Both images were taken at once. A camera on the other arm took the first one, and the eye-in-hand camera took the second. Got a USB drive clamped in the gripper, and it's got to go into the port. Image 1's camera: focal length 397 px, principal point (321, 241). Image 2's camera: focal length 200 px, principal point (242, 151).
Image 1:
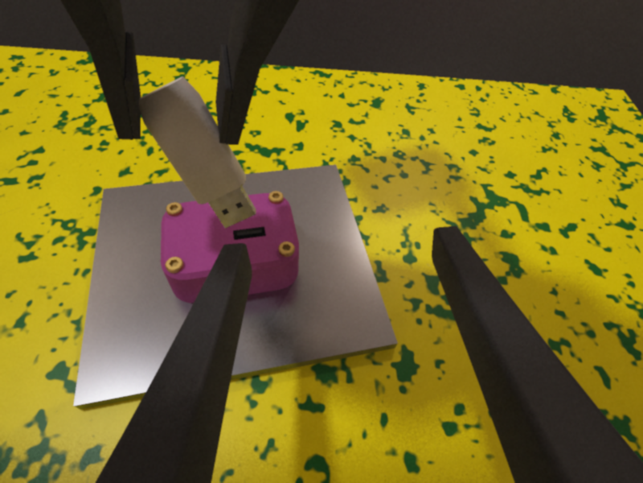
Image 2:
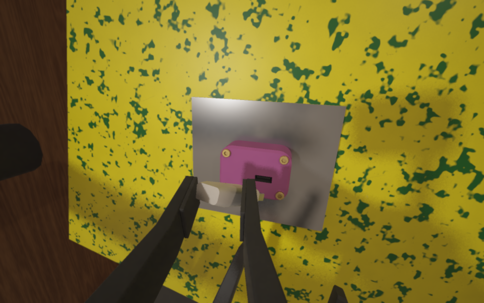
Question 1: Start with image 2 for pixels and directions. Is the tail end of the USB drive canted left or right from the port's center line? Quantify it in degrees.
26.7° left
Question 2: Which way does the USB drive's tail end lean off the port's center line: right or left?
Left
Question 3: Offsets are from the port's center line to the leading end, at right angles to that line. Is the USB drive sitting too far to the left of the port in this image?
Yes
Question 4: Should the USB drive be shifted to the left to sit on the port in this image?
No
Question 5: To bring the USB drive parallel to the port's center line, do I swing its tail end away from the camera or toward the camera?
Away
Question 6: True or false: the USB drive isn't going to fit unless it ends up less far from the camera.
True
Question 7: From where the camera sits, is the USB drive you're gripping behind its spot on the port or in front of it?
Behind
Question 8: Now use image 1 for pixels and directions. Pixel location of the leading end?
(240, 218)
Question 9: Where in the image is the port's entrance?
(249, 233)
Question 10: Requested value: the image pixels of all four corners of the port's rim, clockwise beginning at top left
(232, 230), (264, 226), (266, 235), (233, 240)
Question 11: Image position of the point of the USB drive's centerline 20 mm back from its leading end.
(210, 169)
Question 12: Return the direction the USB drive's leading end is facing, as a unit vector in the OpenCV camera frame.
[0.39, 0.76, 0.52]
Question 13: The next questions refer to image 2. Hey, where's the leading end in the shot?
(255, 194)
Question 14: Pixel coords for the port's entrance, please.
(263, 179)
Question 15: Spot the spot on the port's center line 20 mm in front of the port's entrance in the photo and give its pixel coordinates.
(258, 191)
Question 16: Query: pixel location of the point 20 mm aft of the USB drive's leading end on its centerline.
(239, 194)
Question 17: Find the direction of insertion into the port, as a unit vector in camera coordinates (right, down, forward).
[0.24, -0.27, 0.93]
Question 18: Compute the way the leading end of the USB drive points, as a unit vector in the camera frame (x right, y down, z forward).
[0.54, 0.19, 0.82]
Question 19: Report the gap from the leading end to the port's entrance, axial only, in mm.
15.1
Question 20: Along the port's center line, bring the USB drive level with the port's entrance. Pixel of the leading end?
(259, 185)
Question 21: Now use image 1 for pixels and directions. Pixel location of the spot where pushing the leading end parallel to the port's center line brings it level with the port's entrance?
(244, 244)
